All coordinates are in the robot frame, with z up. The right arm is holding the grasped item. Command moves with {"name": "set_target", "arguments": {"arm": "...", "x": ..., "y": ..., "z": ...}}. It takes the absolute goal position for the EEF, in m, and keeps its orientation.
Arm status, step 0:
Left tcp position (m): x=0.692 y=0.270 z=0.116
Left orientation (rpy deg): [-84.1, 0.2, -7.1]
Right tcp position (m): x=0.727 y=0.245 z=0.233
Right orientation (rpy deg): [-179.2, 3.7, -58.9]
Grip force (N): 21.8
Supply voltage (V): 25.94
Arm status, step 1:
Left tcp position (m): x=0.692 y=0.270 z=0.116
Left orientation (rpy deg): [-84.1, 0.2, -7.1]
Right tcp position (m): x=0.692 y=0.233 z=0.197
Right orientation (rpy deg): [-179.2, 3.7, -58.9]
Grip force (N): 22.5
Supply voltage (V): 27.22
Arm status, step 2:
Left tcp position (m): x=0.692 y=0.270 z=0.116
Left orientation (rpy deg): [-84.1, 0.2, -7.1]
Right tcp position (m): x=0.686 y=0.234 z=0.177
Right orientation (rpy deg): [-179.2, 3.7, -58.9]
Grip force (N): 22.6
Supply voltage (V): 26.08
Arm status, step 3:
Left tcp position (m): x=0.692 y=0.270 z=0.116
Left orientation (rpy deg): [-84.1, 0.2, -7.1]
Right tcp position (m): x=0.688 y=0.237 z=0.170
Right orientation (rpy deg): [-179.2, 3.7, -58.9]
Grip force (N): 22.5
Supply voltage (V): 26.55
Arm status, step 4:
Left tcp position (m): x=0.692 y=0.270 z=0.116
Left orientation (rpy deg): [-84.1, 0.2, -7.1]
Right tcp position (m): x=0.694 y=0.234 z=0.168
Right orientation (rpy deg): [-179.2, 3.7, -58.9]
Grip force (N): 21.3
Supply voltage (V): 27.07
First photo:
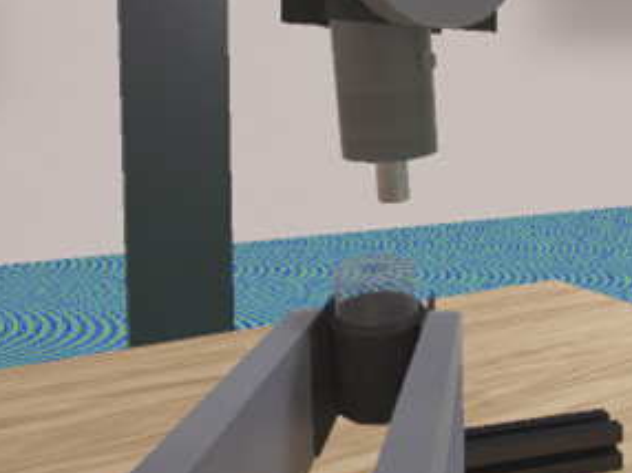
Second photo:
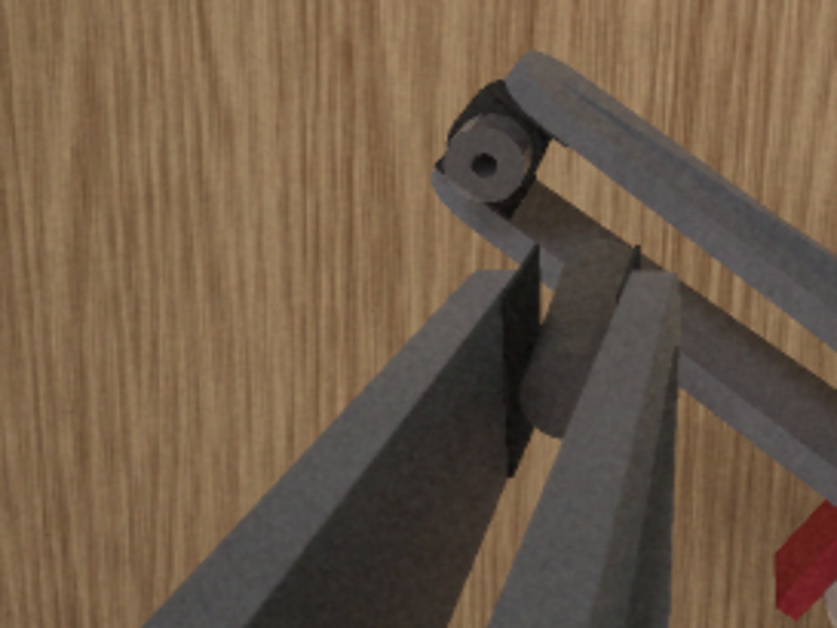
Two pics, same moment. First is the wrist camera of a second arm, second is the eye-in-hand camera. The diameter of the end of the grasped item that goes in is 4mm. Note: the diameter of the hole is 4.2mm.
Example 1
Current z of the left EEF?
0.116
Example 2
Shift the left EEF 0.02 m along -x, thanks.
{"name": "set_target", "arguments": {"arm": "left", "x": 0.672, "y": 0.270, "z": 0.116}}
